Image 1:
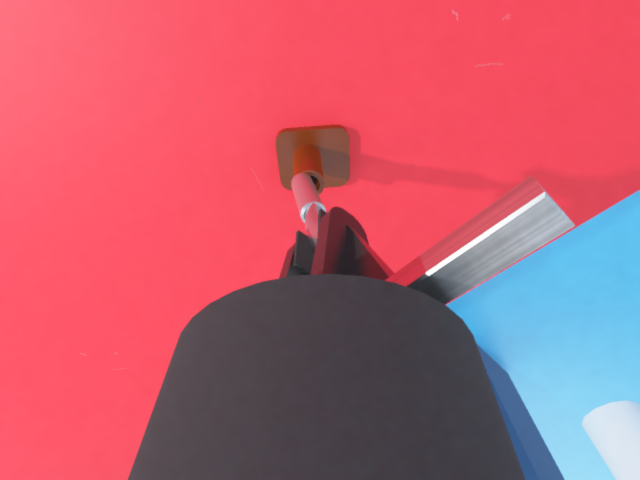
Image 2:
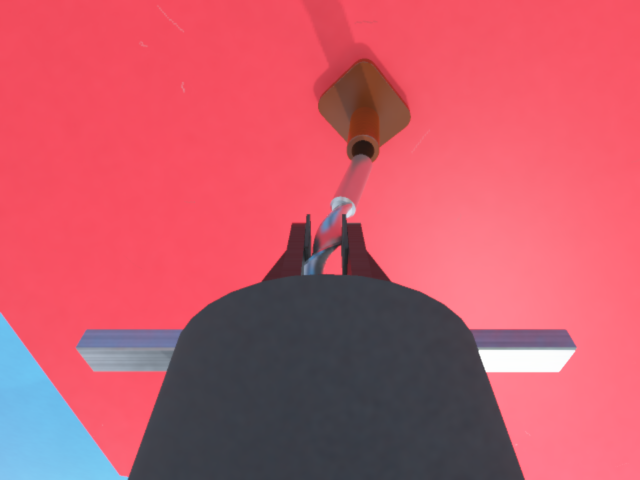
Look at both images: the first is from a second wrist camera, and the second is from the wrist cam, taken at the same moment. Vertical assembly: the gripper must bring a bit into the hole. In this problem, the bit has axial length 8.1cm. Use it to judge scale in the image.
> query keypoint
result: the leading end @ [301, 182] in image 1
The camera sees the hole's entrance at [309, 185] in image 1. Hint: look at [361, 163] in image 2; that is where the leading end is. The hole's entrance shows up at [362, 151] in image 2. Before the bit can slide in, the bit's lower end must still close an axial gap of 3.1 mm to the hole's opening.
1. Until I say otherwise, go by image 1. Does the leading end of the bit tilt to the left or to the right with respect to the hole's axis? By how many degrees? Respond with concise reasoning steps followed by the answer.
Leading end at [301, 182]
30 mm back along its center line: [311, 208]
If it were straight, that would be at [302, 217]
The difference has a component of 9.0 px to the right
At about 2.57 px/mm, that's 9.0 / 2.57 = 3.5 mm
Its back end leans asin(3.5 / 30) = 7° that way, so its leading end points to the left
Answer: 7 degrees left
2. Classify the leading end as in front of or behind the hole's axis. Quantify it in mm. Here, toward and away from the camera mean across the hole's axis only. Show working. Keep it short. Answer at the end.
Image 1: leading end at [301, 182], hole at [309, 185]
Image 2: leading end at [361, 163], hole at [362, 151]
Let g be the gap along the axis, d the offset away from image 1's camera, and s the offset to the right in image 1
s ≈ -3.4 mm
In image 1 it looks -1.3 mm out along the axis: 0.45 g + 0.89 d + 0.02 s = -1.3
In image 2 it looks 5.5 mm out along the axis: 0.44 g - 0.59 d - 0.68 s = 5.5
Solving: g = 3.2 mm, d = -3.0 mm
Answer: 3.0 mm in front
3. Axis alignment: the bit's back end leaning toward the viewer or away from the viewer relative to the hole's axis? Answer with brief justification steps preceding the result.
If it were straight, the bit would be seen about 27° from end-on
It's seen about 20° from end-on
Its back end leans 27 - 20 = 7° toward the viewer, so its leading end points away from the viewer
Answer: toward
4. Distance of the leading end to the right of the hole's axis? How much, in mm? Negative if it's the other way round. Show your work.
Leading end at [301, 182], hole at [309, 185]
Gap along the axis ≈ 3.1 mm
Pushed straight in, it lands at [301, 179]
Its miss has a component of 7.3 px to the left
Scale that way ≈ 2.14 px/mm
Offset = 7.3 / 2.14 = 3.4 mm
Answer: -3.4
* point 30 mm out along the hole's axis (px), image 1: [311, 219]
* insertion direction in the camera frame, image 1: [-0.07, -0.60, 0.80]
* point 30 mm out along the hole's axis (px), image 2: [360, 187]
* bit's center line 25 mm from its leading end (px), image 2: [349, 193]
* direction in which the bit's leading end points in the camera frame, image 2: [0.27, -0.63, 0.73]
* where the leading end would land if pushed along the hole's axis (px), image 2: [362, 160]
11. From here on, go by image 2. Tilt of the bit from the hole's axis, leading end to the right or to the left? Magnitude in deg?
10 degrees right
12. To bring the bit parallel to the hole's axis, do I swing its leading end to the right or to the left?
left
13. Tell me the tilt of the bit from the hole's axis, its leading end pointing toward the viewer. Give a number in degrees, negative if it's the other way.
0
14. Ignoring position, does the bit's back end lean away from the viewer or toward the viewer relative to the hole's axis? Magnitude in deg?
0 degrees
